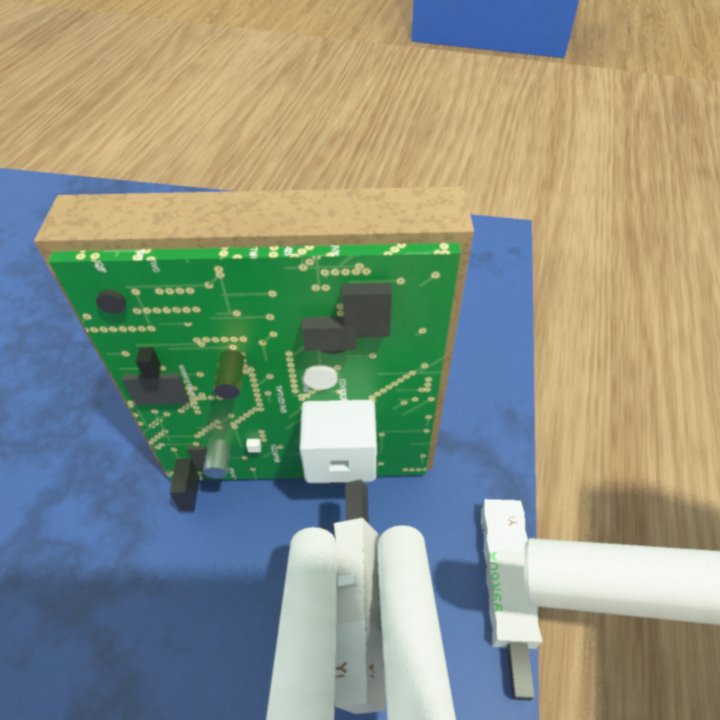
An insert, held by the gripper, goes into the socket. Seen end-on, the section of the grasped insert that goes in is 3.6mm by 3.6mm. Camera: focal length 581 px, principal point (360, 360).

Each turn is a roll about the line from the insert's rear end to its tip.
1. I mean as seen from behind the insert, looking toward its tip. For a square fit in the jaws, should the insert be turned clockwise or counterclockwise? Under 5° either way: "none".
Clockwise
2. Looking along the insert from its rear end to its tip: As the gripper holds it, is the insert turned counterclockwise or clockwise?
Counterclockwise
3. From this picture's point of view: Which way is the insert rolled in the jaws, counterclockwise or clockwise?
Counterclockwise
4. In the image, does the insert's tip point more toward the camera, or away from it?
Away
